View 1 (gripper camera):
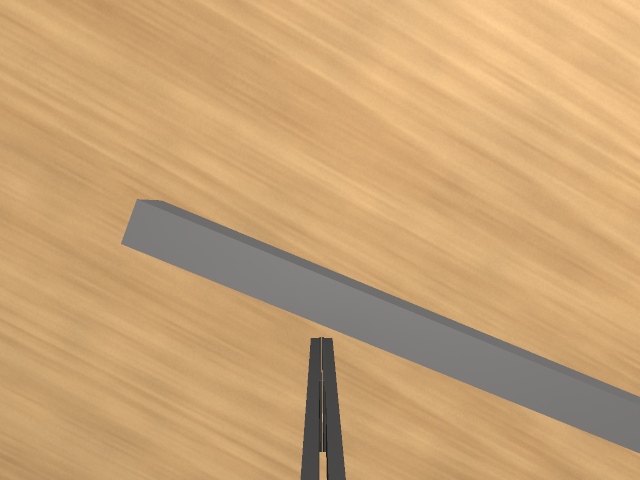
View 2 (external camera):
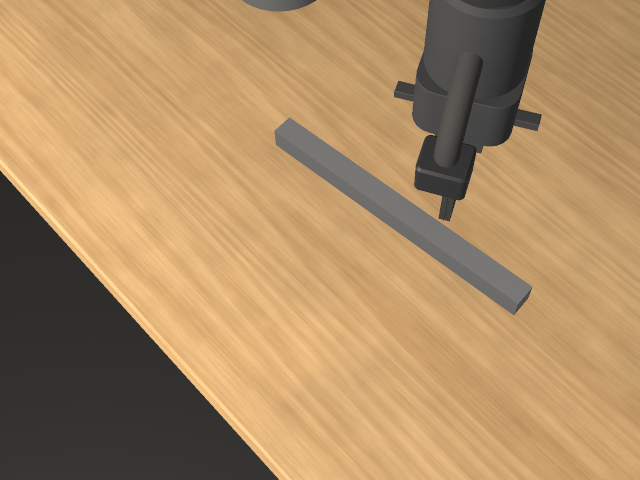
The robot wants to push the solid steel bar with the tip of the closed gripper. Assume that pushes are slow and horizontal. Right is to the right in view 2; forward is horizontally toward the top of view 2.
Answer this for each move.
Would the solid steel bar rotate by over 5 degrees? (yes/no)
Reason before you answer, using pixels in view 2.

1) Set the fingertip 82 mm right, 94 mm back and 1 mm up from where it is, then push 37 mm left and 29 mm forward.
Center of mass: (395, 211)
Path: (585, 327) to (522, 288)
The line of the push goes through the center of mass.
That leaves almost no lever to turn it.
Answer: no
